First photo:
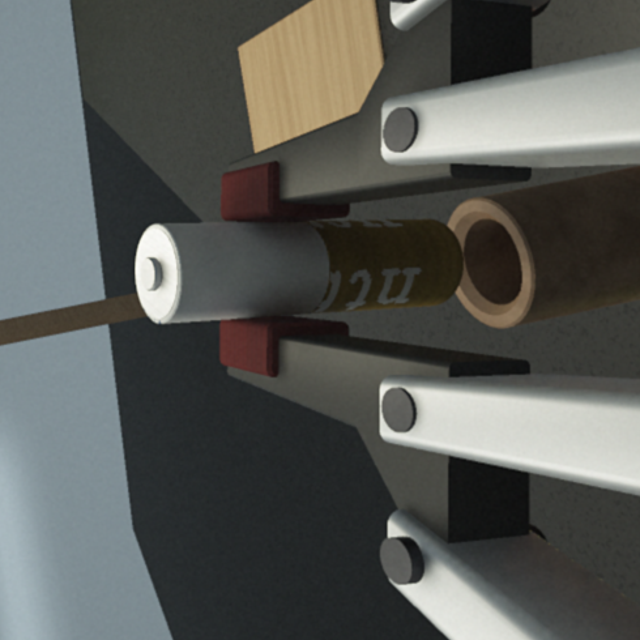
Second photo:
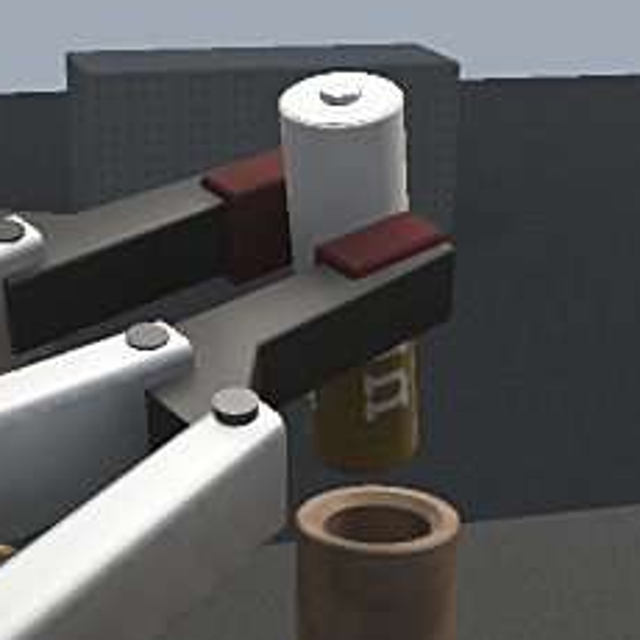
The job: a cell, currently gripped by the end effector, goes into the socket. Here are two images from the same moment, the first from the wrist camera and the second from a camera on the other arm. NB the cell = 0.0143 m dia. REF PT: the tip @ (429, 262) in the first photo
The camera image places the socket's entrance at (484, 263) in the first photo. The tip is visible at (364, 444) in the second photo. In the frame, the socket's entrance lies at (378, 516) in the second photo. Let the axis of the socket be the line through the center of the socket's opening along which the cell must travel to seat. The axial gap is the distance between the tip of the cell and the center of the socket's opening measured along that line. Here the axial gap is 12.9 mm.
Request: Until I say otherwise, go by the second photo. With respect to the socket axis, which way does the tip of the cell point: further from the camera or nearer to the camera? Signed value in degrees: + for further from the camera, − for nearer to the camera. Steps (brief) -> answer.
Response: If it were straight, the cell would be seen about 69° from end-on
It's seen about 53° from end-on
Its back end leans 69 - 53 = 16° nearer to the camera, so its tip points further from the camera
Final answer: 16
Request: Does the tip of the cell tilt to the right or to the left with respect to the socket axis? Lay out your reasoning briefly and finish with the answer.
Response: Tip at (364, 444)
50 mm back along its center line: (340, 97)
If it were straight, that would be at (374, 62)
The difference has a component of 31.5 px to the left
At about 8.44 px/mm, that's 31.5 / 8.44 = 3.7 mm
Its back end leans asin(3.7 / 50) = 4° that way, so its tip points to the right
Final answer: right
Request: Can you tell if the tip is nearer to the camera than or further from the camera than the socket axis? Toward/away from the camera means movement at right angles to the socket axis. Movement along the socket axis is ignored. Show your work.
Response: The second photo: tip at (364, 444), socket at (378, 516)
The first photo: tip at (429, 262), socket at (484, 263)
Let g be the gap along the axis, d the offset away from the second photo's camera, and s the offset to the right in the second photo
s ≈ -2.2 mm
In the second photo it looks 9.6 mm out along the axis: 0.92 g + 0.4 d = 9.6
In the first photo it looks -1.9 mm across the axis (down is positive): 0.65 d - 0.76 s = -1.9
Solving: g = 12.8 mm, d = -5.5 mm
Final answer: nearer
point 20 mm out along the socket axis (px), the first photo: (375, 285)
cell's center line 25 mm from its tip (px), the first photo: (301, 267)
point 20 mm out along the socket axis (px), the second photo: (382, 381)
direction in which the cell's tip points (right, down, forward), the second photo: [0.06, 0.78, 0.63]
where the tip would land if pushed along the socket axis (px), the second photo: (361, 532)
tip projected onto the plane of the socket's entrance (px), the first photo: (502, 247)
